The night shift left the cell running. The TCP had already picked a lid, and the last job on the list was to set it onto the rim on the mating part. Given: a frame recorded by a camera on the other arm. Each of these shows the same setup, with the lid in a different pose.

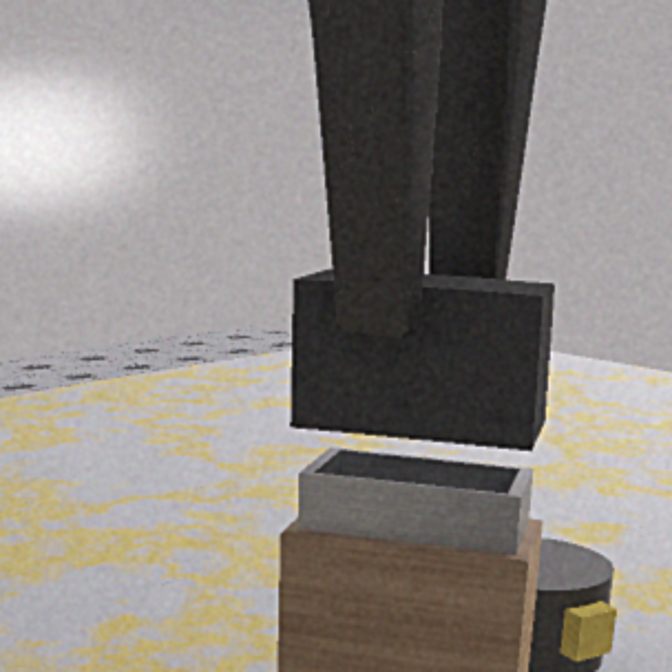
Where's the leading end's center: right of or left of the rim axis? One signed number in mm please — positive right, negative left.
0

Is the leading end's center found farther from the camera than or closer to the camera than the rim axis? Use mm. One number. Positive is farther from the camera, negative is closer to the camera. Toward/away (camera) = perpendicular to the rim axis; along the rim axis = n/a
0

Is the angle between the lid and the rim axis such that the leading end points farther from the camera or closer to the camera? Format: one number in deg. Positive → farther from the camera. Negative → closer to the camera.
0.1

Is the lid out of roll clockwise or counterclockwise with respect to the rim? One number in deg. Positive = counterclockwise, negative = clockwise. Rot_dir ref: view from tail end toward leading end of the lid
0.0

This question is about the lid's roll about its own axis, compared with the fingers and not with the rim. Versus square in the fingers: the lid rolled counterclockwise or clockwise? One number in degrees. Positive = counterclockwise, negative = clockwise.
16.7
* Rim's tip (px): (419, 470)
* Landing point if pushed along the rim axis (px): (419, 470)

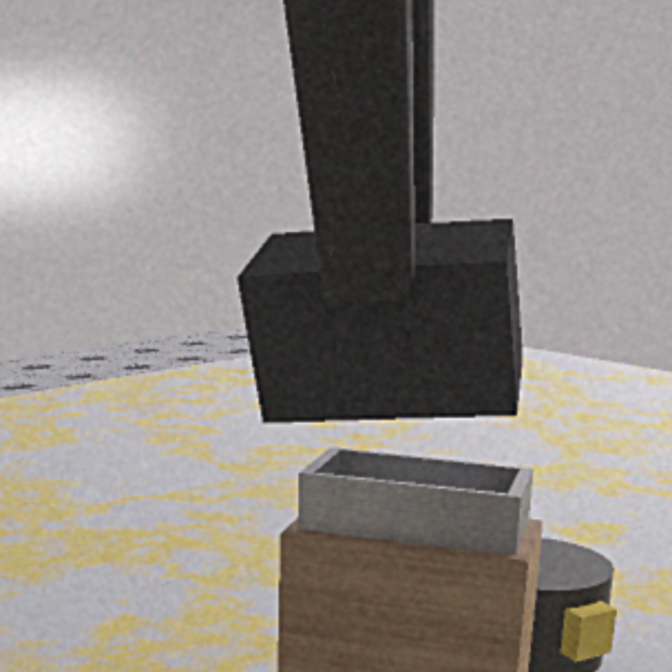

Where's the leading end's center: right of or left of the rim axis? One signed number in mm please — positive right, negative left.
-6

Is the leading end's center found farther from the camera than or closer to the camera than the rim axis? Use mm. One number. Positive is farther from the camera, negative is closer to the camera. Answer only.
-10

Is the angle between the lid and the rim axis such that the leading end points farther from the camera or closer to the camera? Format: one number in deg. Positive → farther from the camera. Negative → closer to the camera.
13.7

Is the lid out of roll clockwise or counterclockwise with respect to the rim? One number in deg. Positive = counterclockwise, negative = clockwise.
4.3

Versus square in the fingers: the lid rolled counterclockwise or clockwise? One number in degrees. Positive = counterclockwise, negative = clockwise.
-2.3
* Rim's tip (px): (419, 470)
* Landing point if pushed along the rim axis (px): (393, 480)

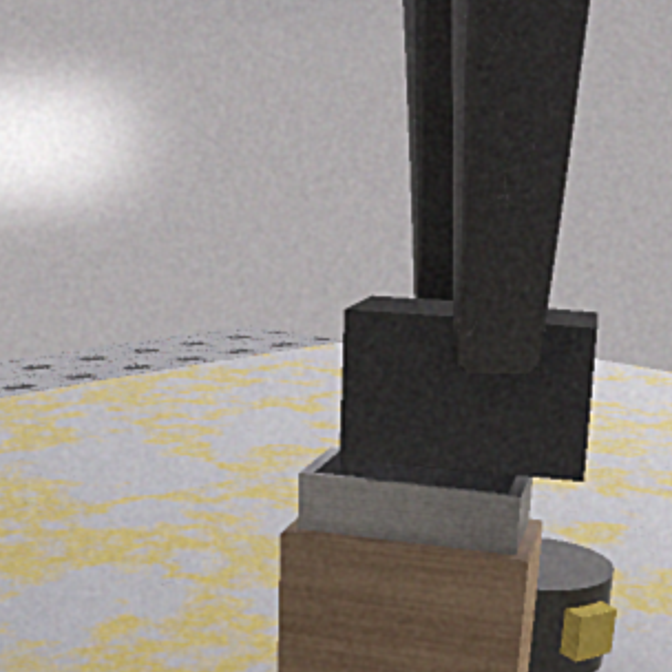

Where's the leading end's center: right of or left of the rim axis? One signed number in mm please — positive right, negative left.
11

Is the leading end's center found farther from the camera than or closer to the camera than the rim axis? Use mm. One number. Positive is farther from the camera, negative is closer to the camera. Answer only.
-1

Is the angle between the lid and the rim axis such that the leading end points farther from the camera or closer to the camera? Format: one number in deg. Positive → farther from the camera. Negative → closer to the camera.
0.0

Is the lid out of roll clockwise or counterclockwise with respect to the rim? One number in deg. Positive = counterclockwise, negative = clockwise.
2.4

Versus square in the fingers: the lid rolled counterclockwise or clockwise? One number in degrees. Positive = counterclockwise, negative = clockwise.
-20.1
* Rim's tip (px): (419, 470)
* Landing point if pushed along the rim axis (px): (466, 474)

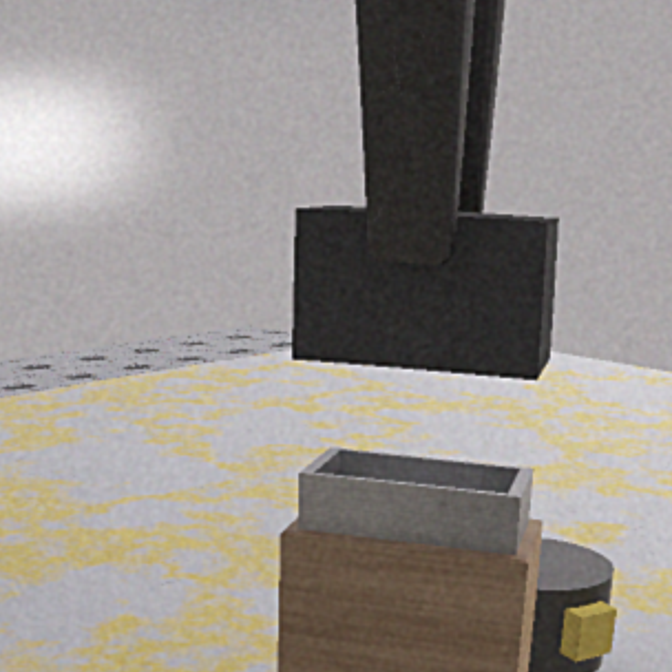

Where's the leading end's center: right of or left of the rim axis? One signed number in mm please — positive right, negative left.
0

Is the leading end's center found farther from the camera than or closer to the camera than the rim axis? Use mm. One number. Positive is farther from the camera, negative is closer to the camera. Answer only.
0

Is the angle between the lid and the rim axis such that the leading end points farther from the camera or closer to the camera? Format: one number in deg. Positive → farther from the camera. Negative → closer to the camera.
0.0

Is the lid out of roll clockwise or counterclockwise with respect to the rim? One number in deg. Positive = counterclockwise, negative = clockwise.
0.0

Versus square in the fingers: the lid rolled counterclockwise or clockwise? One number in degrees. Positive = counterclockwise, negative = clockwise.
0.0
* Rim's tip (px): (419, 470)
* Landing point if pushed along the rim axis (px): (419, 470)

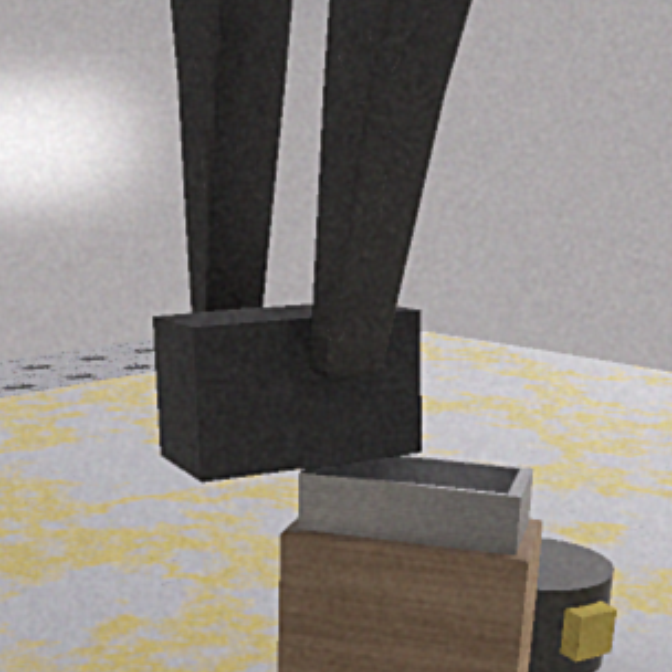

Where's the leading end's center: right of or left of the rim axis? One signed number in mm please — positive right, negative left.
-31

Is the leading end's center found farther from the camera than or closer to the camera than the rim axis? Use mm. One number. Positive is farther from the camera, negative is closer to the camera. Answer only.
2

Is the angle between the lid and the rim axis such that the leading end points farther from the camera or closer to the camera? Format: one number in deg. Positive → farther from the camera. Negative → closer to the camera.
-1.4

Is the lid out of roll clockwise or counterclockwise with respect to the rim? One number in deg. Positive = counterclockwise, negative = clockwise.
41.6

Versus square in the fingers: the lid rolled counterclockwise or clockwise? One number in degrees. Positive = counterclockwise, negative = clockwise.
-17.6
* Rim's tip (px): (419, 470)
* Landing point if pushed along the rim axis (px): (289, 463)
